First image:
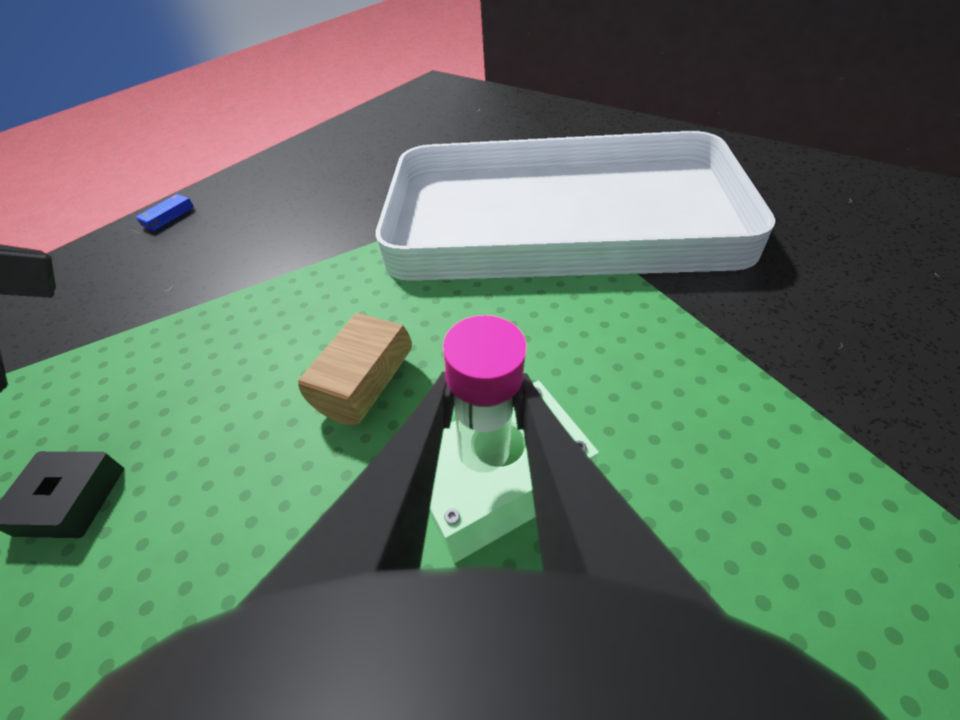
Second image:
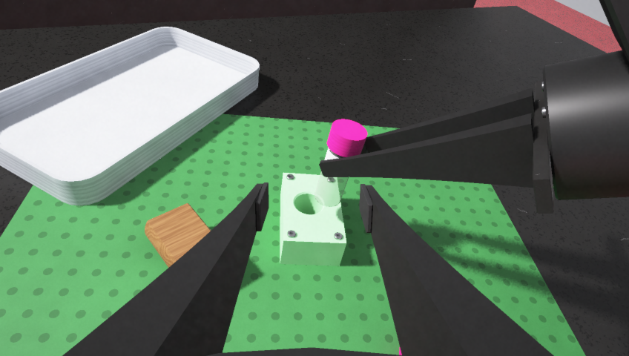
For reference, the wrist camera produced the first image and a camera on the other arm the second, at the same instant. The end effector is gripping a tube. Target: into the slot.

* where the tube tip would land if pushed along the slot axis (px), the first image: (486, 474)
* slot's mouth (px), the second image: (308, 202)

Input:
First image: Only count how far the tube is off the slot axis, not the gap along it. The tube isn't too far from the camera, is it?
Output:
No, it isn't.

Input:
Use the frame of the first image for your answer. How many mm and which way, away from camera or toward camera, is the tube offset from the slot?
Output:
13.8 mm toward the camera.
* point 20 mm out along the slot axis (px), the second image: (312, 183)
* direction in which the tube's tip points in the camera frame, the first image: [-0.01, 0.63, 0.78]
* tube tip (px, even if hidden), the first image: (483, 450)
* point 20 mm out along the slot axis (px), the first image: (497, 414)
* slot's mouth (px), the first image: (499, 442)
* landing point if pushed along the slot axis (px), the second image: (323, 215)

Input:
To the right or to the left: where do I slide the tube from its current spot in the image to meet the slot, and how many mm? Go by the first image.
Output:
To the right, 6.5 mm

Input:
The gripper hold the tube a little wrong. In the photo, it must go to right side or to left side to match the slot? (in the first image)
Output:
Right side
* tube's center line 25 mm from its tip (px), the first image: (483, 412)

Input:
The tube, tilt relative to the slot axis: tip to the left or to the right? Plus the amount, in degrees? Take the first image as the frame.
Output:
4° left
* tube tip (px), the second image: (327, 198)

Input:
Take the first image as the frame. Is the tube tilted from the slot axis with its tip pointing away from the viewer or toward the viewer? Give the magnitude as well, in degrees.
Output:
3° away

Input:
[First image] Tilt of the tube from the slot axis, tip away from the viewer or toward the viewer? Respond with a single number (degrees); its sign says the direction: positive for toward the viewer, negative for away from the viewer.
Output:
-3
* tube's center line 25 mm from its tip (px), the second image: (336, 171)
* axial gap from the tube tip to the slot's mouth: 17.8 mm

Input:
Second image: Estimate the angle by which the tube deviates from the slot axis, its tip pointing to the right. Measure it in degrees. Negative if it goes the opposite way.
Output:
-4

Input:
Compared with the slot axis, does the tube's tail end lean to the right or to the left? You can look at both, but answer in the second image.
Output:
right

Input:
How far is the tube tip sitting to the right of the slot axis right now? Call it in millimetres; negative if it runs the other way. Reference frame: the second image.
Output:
+12.2
